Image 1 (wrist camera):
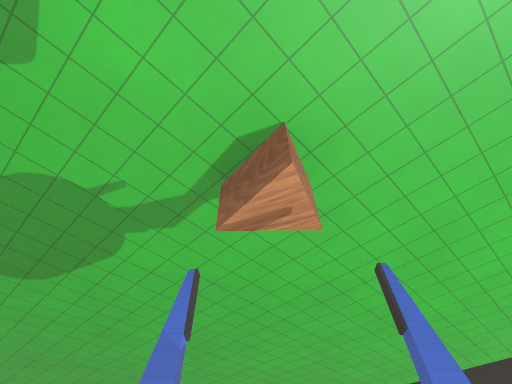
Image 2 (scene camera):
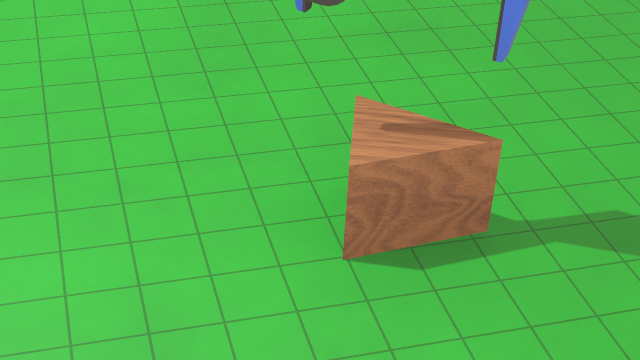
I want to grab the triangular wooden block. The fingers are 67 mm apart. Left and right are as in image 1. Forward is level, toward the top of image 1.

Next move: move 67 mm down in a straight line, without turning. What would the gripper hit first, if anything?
Nothing
